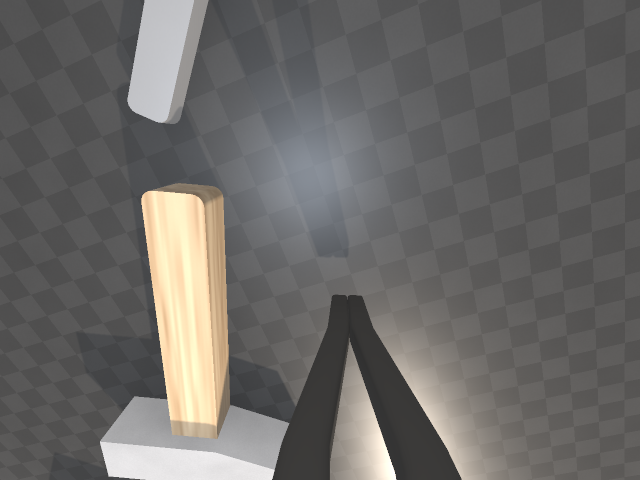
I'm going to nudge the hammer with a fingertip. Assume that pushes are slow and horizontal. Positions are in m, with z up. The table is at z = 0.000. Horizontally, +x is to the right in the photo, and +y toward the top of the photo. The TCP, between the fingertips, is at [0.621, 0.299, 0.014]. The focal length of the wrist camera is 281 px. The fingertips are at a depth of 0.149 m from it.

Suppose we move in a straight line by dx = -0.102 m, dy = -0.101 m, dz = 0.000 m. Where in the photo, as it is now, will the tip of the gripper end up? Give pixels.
[187, 432]

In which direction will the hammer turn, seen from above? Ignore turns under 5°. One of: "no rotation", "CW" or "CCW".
CCW

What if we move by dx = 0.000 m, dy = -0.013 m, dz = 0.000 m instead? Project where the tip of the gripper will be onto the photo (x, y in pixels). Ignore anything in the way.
[346, 323]
